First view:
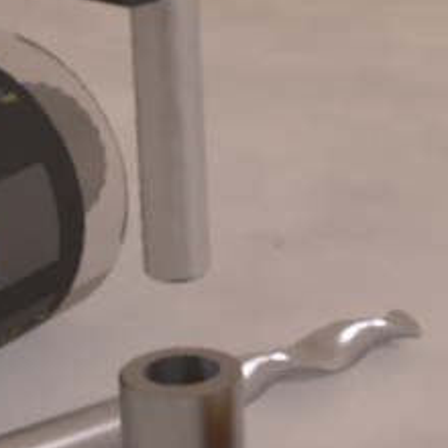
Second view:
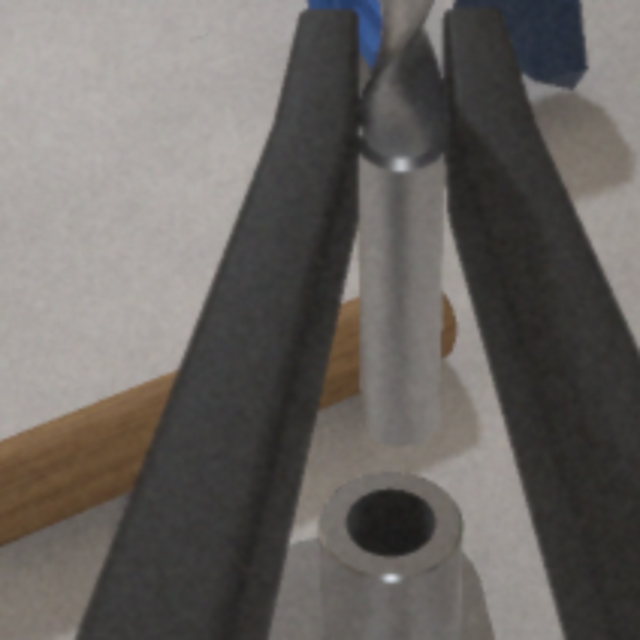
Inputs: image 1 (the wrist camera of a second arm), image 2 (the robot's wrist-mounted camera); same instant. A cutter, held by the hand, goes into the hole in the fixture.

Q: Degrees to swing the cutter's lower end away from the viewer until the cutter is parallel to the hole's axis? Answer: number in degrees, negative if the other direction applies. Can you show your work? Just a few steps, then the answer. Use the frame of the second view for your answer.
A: Lower end at [399, 422]
50 mm back along its center line: [401, 72]
If it were straight, that would be at [400, 64]
The difference has a component of 7.6 px toward the viewer
At about 5.5 px/mm, that's 7.6 / 5.5 = 1.4 mm
Its top leans asin(1.4 / 50) = 2° that way, so its lower end points away from the viewer
Answer: -2

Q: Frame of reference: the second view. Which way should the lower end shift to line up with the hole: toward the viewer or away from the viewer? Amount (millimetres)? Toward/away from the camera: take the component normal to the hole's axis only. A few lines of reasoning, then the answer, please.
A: The second view: lower end at [399, 422], hole at [390, 522]
The first view: lower end at [177, 274], hole at [181, 370]
Let g be the gap along the axis, d the offset away from the second view's camera, and s the offset to the right in the second view
s ≈ 1.1 mm
In the second view it looks 11.2 mm out along the axis: 0.68 g + 0.74 d = 11.2
In the first view it looks 13.3 mm out along the axis: 0.91 g - 0.32 d - 0.25 s = 13.3
Solving: g = 15.3 mm, d = 1.1 mm
Answer: toward, 1.1 mm
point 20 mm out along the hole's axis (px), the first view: [177, 238]
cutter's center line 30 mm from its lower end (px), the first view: [167, 66]
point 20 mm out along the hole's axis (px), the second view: [390, 399]
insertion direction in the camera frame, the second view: [0.01, 0.84, 0.55]
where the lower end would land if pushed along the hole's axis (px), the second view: [399, 514]
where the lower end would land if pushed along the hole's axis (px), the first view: [180, 374]
